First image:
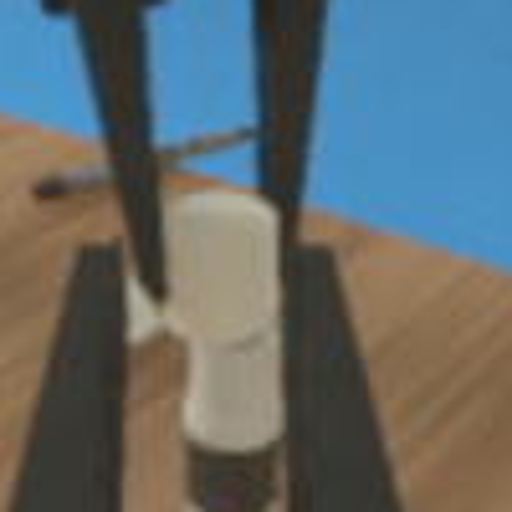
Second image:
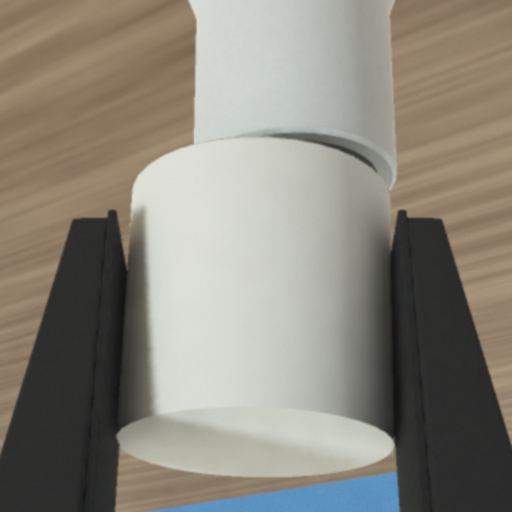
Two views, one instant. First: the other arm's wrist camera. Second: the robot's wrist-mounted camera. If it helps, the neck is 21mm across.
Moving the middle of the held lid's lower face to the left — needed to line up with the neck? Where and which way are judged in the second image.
no

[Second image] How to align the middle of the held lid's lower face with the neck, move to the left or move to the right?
right

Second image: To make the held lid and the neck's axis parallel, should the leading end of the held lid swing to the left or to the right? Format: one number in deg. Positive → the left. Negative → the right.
1.3

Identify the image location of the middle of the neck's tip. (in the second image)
[294, 181]

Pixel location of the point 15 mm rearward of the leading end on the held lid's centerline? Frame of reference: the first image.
[218, 260]

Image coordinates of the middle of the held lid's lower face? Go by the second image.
[260, 199]

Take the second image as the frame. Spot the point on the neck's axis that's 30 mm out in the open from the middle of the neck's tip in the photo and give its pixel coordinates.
[298, 464]

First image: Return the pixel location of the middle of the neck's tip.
[234, 323]

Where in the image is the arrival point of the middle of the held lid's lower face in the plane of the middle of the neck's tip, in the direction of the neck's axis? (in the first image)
[219, 323]

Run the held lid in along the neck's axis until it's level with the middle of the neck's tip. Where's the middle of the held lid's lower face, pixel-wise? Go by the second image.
[260, 178]

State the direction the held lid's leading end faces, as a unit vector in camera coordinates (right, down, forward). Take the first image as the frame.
[0.02, 0.83, 0.56]

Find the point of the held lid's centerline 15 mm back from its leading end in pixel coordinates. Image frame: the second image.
[257, 336]

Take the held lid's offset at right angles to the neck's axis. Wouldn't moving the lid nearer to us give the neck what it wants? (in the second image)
No

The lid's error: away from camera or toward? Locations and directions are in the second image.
Toward the camera.

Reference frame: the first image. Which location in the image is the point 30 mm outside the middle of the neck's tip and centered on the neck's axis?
[236, 210]

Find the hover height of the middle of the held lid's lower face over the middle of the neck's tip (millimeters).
2.4 mm

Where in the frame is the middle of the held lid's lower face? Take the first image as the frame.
[219, 315]
